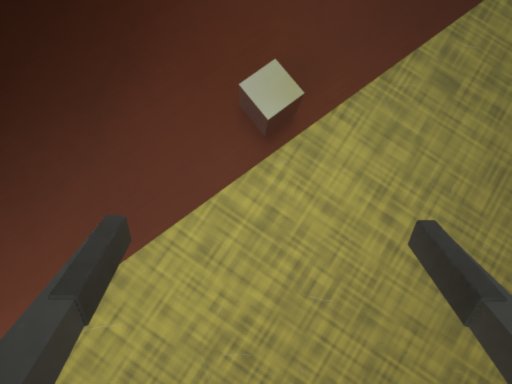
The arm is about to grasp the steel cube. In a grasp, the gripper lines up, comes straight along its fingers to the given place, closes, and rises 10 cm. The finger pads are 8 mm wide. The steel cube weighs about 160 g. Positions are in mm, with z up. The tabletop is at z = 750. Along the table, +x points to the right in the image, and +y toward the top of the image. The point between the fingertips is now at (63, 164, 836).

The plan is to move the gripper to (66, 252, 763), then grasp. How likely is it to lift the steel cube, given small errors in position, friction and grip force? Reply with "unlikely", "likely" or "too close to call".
likely

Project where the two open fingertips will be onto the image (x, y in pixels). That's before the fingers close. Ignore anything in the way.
(187, 90) and (339, 95)

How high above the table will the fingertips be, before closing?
13 mm

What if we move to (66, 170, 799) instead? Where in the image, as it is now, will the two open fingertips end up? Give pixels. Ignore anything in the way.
(165, 218) and (371, 221)
